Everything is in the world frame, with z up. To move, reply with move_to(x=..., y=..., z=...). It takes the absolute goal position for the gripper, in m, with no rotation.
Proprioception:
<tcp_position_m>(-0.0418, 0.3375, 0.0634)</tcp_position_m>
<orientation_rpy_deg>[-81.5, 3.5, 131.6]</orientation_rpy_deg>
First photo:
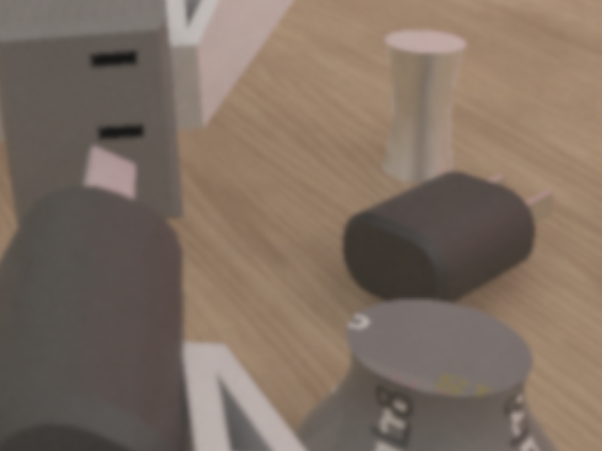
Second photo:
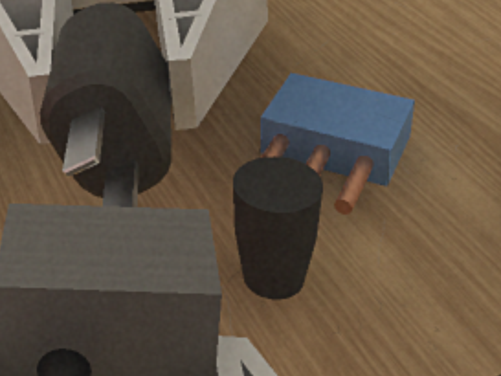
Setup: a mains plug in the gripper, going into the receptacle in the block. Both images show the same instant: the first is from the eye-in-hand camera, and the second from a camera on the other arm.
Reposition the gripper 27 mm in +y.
move_to(x=-0.0418, y=0.3645, z=0.0634)
